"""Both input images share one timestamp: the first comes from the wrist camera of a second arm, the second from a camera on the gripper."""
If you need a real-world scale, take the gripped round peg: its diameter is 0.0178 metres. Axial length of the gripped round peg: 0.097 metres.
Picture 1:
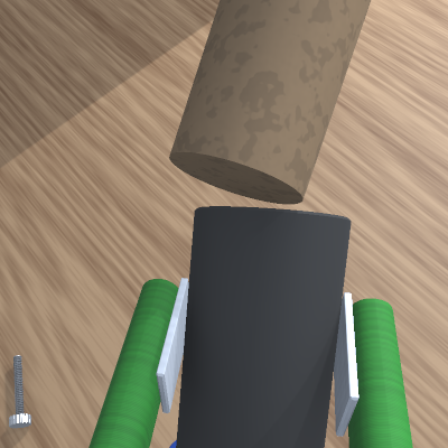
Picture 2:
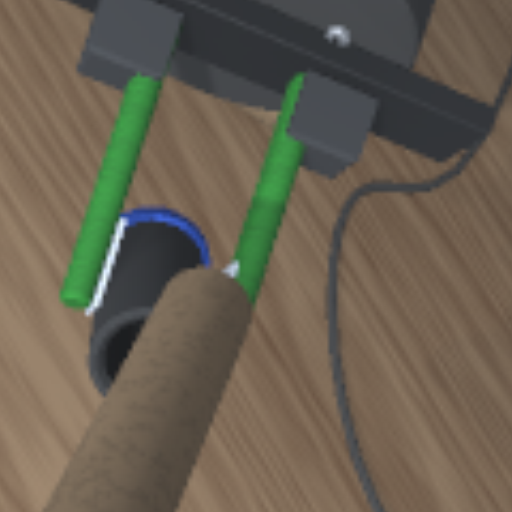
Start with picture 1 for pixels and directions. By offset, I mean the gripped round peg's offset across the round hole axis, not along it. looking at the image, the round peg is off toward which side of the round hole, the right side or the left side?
the left side

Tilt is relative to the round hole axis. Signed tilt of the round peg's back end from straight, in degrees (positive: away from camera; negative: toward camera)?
+5°

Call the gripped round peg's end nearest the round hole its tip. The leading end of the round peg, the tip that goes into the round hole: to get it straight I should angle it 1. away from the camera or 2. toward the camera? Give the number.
1

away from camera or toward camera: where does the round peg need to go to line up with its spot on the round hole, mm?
away from camera, 16.2 mm

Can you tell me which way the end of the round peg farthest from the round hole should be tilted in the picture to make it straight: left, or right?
Left
